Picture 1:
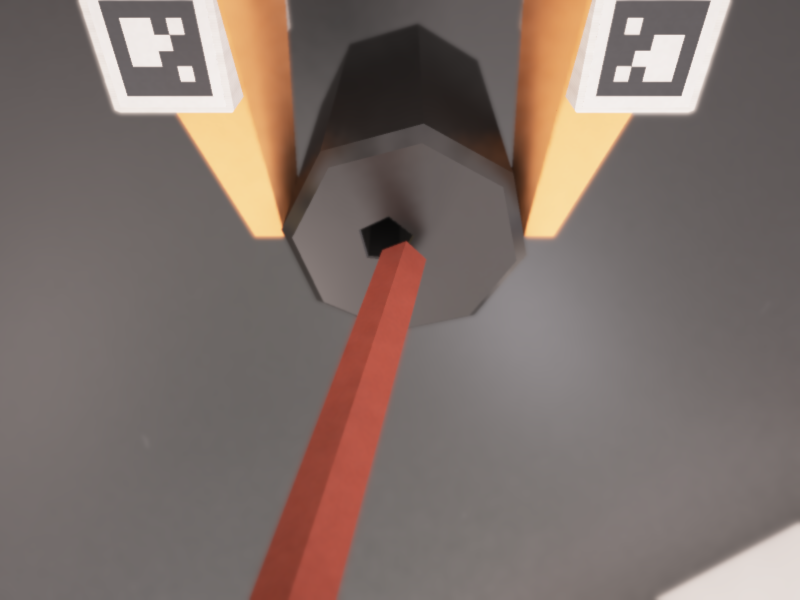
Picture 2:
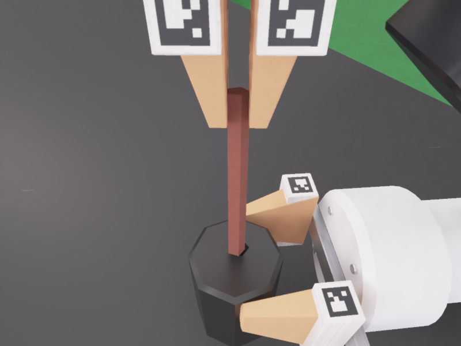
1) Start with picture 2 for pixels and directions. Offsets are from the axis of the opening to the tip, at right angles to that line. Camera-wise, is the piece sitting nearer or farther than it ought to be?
nearer
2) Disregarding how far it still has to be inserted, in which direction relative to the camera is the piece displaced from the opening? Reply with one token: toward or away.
toward
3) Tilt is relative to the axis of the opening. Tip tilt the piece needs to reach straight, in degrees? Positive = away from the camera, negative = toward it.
+10°
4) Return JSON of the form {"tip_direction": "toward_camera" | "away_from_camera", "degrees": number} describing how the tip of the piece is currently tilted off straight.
{"tip_direction": "toward_camera", "degrees": 10}
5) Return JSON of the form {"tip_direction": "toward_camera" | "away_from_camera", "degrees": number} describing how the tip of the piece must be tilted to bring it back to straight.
{"tip_direction": "away_from_camera", "degrees": 10}
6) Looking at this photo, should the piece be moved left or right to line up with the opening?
It should be moved right.
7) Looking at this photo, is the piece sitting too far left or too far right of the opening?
It's sitting too far left.
